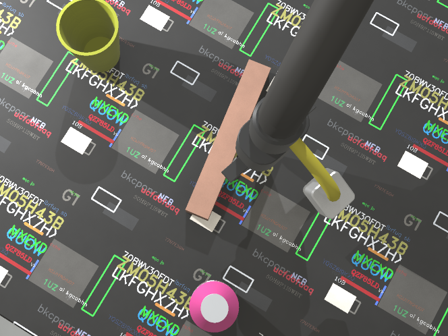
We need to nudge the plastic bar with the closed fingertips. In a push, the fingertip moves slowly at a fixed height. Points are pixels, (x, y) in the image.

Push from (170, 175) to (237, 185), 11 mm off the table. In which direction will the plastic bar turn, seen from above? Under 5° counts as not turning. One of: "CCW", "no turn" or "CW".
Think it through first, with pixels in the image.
In the image, it goes mostly right.
The center of mass is at (228, 139).
The push's line passes below the center of mass.
Pushing right, below the center of mass, turns it counterclockwise.
Answer: CCW
